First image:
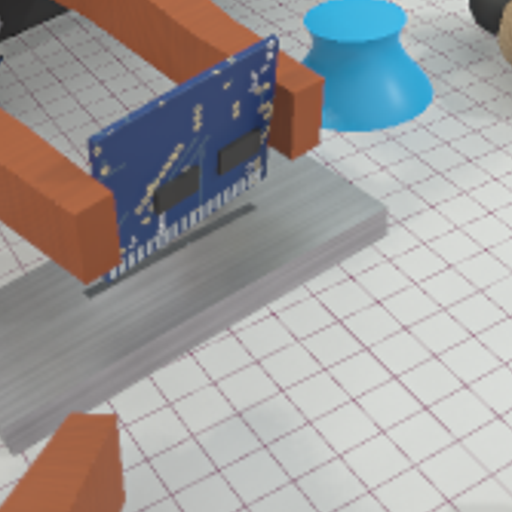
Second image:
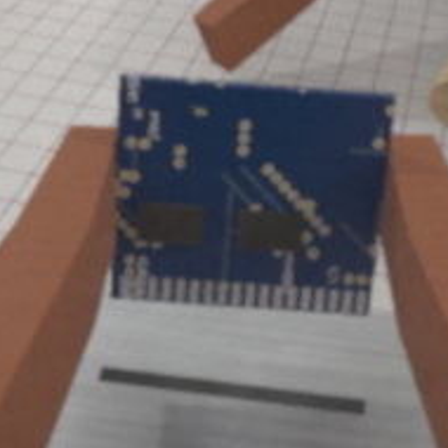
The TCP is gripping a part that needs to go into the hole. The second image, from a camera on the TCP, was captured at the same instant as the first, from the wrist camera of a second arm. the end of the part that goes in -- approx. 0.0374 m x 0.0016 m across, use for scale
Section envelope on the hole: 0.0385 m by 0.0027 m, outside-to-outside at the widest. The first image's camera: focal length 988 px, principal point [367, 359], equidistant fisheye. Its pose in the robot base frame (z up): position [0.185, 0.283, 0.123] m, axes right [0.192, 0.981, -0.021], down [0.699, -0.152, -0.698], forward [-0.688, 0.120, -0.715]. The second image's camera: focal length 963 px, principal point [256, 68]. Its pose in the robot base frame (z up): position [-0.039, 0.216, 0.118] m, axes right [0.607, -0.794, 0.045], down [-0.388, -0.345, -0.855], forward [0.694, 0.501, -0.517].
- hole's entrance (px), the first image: [172, 248]
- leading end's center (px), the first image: [187, 225]
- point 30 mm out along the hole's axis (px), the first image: [147, 113]
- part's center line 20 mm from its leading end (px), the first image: [187, 146]
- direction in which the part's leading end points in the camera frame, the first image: [-0.14, 0.54, 0.83]
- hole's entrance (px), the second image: [231, 390]
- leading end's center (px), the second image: [239, 305]
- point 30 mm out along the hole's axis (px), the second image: [238, 229]
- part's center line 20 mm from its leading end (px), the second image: [250, 177]
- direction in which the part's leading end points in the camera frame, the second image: [-0.08, 0.95, 0.29]
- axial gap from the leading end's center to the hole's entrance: 9 mm
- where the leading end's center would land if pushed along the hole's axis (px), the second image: [237, 351]
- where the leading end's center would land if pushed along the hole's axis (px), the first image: [194, 266]

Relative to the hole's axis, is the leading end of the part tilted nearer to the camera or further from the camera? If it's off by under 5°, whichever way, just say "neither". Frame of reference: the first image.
further

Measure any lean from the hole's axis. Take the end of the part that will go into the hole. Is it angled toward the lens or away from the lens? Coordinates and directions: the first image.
Away from the lens

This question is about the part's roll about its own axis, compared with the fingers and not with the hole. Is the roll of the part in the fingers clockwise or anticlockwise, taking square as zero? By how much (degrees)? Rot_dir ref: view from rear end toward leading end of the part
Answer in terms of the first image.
1° anticlockwise

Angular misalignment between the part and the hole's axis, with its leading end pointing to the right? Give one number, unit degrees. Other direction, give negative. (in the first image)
-6

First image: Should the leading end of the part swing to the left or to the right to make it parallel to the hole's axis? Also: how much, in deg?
6° right

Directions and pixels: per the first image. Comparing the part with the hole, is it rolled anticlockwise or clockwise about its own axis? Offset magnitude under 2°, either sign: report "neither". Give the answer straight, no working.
anticlockwise

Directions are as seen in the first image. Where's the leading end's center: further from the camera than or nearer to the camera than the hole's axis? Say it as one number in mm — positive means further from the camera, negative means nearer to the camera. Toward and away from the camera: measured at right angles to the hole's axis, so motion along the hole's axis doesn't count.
-7

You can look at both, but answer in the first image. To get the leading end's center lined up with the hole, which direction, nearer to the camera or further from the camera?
further
